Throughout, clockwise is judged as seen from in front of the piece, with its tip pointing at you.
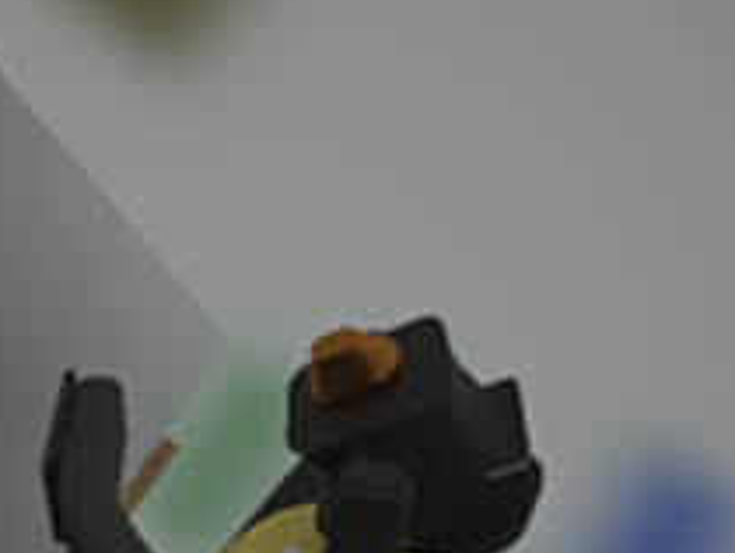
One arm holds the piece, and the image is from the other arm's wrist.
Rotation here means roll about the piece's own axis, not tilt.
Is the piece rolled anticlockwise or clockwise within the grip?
anticlockwise
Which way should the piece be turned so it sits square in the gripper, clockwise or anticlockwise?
clockwise
